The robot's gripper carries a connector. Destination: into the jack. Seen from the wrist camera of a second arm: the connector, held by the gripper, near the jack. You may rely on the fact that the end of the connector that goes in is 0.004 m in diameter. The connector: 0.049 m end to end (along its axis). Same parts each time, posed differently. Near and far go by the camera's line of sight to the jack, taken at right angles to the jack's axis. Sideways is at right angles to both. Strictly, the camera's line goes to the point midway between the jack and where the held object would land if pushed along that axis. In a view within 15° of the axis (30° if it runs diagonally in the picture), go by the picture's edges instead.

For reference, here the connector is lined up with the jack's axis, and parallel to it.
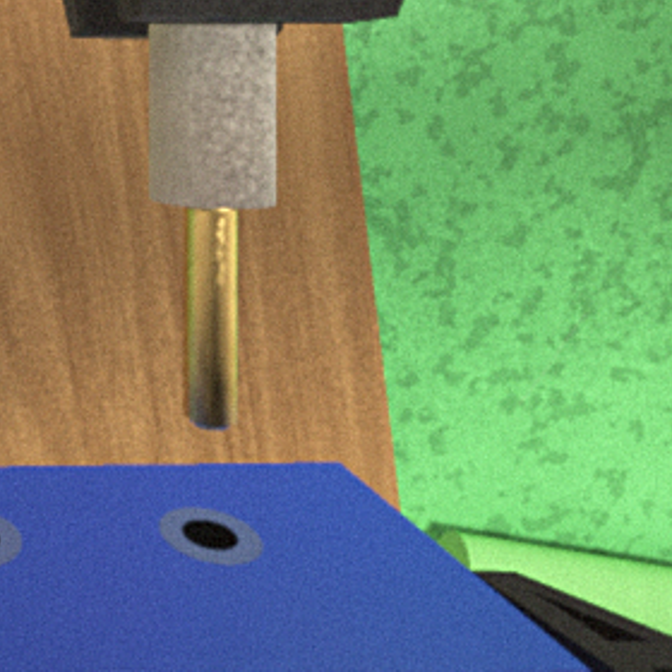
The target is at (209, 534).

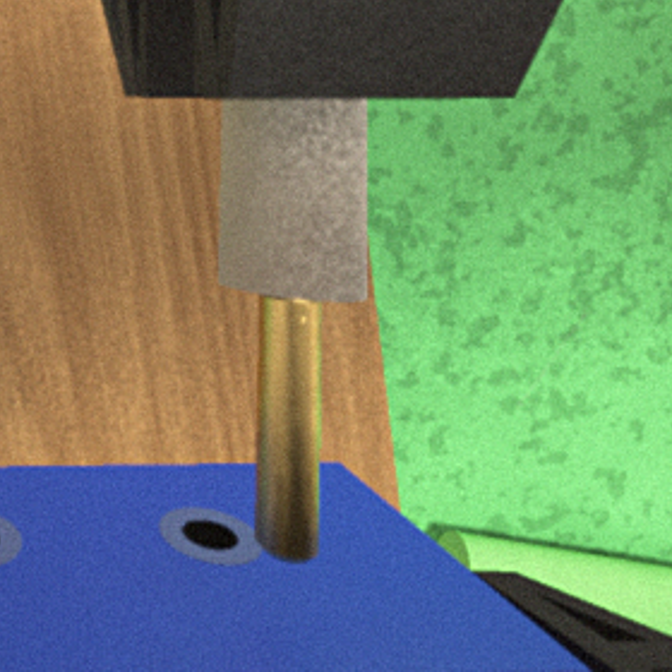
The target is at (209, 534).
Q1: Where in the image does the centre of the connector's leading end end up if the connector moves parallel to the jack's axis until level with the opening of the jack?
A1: (285, 606)

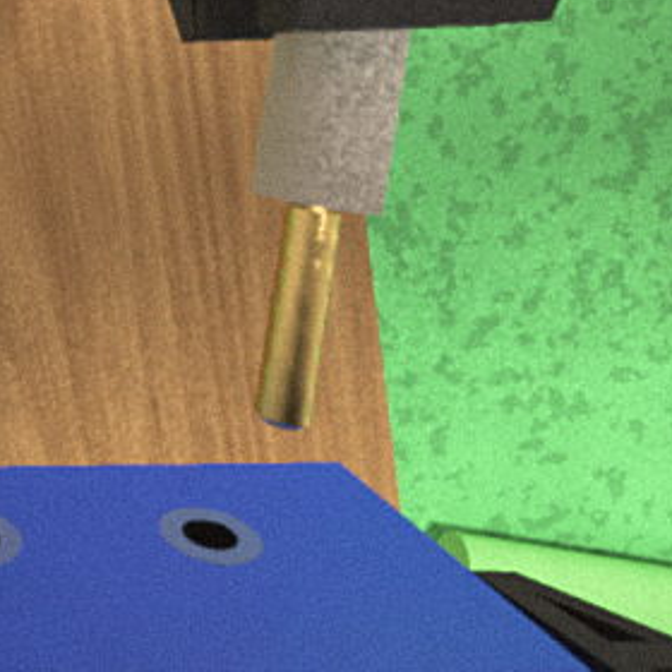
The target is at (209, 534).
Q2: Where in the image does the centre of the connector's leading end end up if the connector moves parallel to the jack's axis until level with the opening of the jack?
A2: (279, 534)

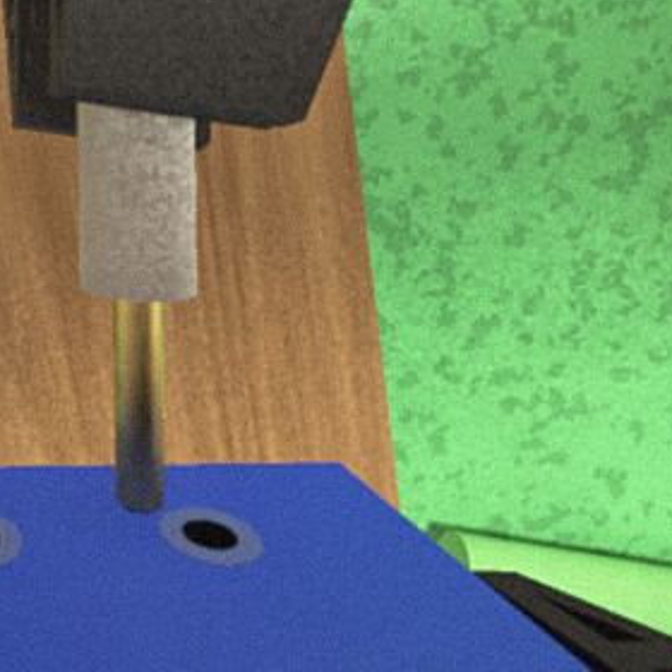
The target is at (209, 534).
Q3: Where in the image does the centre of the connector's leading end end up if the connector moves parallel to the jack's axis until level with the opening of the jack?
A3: (139, 519)

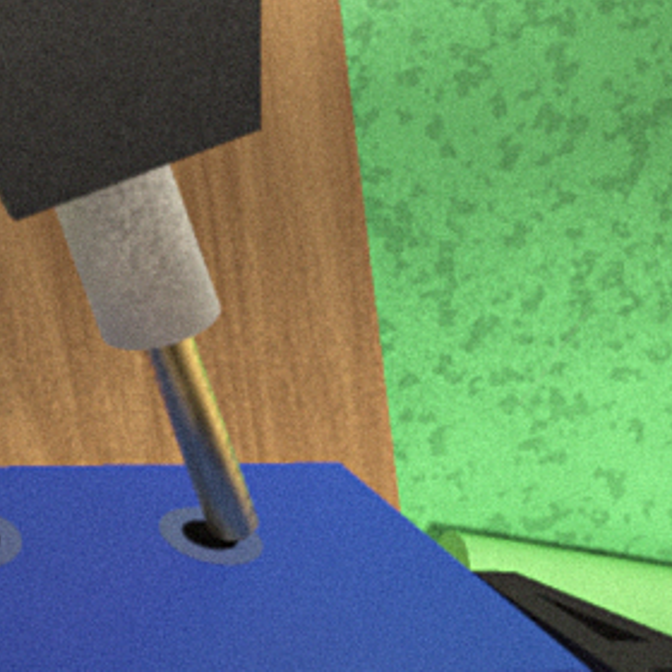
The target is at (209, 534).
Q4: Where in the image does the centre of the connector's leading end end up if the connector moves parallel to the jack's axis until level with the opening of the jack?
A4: (235, 536)

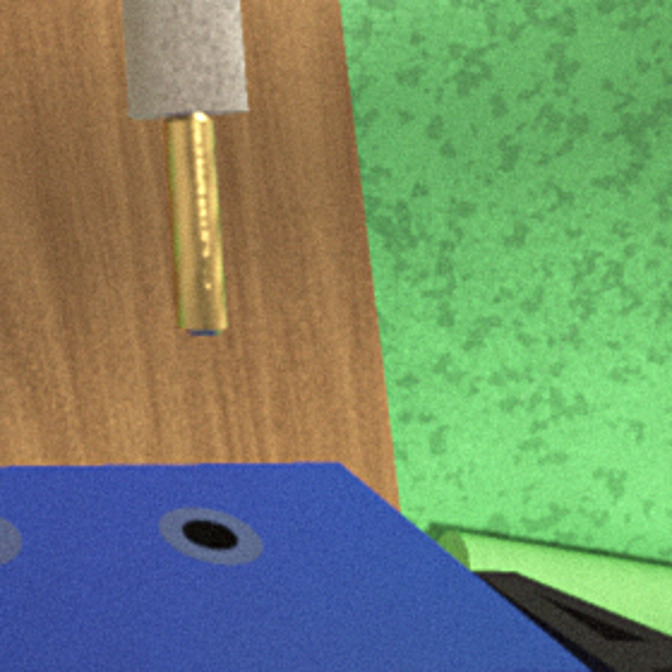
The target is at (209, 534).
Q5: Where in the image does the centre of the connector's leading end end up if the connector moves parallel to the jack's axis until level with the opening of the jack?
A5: (201, 524)

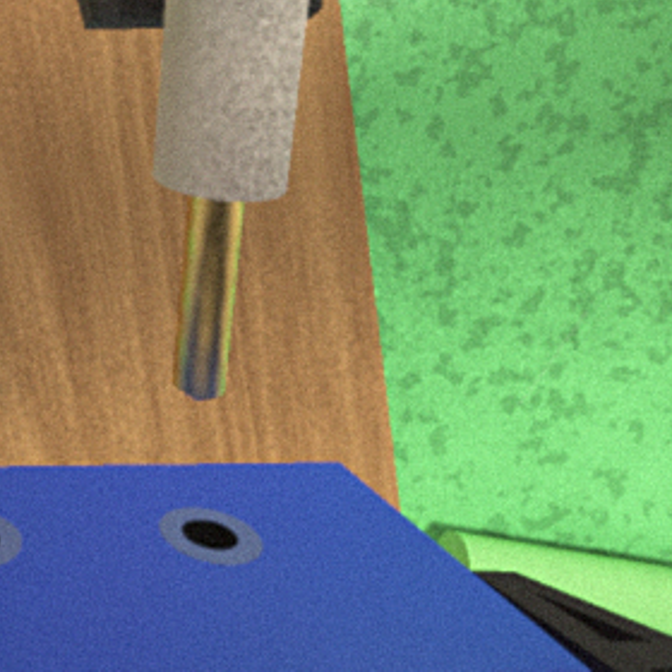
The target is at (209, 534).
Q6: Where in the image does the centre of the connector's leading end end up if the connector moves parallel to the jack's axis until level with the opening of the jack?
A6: (196, 530)

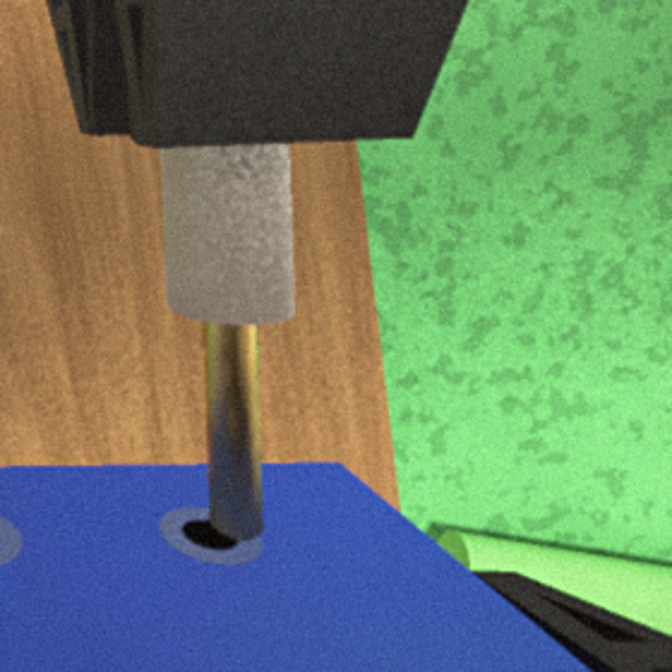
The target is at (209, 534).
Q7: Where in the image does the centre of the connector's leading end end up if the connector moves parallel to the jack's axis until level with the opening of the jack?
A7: (236, 537)
